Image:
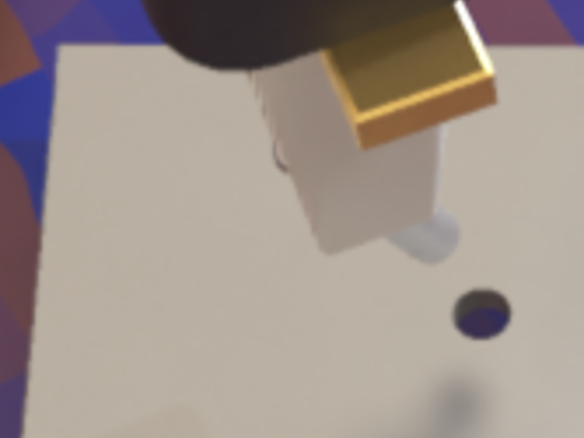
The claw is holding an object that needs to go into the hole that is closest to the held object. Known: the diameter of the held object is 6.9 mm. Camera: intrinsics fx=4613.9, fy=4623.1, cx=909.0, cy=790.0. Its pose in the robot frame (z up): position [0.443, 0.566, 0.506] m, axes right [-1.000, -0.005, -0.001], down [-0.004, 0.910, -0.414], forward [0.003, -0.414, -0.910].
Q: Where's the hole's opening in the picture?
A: (481, 314)

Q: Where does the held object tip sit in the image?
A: (437, 238)

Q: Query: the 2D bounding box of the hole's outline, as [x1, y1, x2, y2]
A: [452, 288, 511, 339]

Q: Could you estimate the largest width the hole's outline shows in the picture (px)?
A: 60 px

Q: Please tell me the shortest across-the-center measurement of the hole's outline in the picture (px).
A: 51 px

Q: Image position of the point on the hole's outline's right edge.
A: (511, 309)

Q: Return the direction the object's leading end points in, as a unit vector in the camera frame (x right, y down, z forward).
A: [0.38, 0.21, 0.90]

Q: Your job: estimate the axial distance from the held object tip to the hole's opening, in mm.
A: 19 mm

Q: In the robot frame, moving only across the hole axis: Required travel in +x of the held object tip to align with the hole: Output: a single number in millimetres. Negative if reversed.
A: -4

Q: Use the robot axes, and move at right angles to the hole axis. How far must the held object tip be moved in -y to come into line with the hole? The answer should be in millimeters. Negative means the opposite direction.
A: 1

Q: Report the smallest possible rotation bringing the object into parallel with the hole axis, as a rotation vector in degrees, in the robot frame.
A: [11, -22, 0]

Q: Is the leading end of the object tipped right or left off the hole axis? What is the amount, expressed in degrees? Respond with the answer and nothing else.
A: Right, 24°

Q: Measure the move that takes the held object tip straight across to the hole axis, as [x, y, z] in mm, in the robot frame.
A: [-3.7, -0.7, 0.0]

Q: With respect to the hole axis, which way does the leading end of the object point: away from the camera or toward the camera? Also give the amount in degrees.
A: Unclear from this view: somewhere between 17° toward and 11° away. I'd look again from closer, or from another side.
